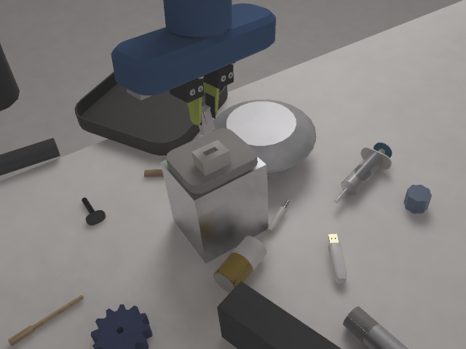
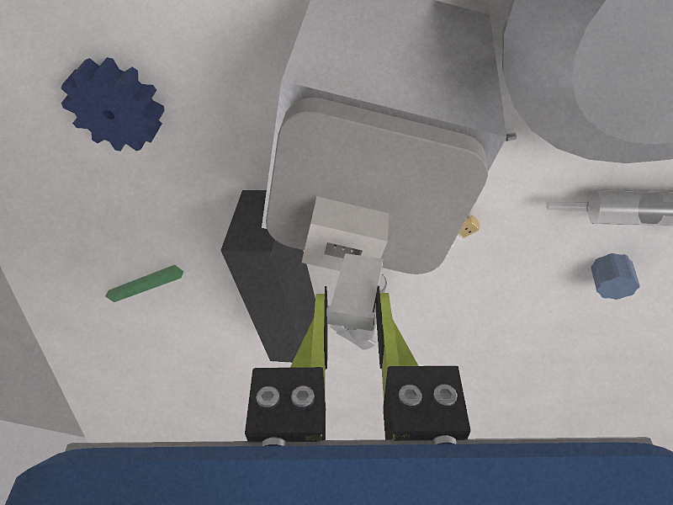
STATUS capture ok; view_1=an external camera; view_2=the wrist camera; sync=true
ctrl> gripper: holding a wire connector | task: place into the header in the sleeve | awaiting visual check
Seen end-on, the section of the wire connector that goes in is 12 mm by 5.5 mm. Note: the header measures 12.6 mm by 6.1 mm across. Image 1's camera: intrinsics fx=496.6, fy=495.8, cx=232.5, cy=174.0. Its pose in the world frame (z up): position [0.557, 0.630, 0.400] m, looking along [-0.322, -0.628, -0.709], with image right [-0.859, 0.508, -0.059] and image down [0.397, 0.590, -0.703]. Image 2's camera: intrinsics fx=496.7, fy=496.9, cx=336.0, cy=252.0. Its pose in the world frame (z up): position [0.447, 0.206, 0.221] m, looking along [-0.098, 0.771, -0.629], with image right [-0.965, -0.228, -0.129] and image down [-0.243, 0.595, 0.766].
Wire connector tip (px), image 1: (208, 132)
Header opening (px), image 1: (210, 151)
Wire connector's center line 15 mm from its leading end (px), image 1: (204, 118)
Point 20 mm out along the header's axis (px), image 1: (207, 132)
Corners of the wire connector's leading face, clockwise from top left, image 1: (201, 134), (211, 127), (215, 129), (205, 137)
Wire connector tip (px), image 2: (364, 261)
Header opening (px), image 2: (343, 252)
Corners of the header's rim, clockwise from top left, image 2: (327, 242), (362, 250), (358, 262), (323, 254)
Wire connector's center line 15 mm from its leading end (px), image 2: (355, 297)
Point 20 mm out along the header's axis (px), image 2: (336, 296)
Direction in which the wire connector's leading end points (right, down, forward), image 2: [0.20, -0.69, 0.70]
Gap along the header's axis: 12 mm
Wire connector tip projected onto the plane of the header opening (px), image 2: (366, 235)
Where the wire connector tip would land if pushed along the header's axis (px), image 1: (210, 142)

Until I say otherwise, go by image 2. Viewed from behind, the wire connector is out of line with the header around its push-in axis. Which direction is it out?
Counterclockwise

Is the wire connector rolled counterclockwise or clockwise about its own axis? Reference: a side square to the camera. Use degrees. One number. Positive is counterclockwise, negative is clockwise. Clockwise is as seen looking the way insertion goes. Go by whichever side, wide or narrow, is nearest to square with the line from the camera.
8

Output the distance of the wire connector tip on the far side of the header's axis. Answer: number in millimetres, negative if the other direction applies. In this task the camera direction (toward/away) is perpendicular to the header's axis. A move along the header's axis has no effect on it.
-9

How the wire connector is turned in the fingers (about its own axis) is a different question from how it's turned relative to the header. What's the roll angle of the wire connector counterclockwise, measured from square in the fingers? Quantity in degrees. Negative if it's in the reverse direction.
0

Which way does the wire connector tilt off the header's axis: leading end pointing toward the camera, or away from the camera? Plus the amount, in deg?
Away, 1 degree
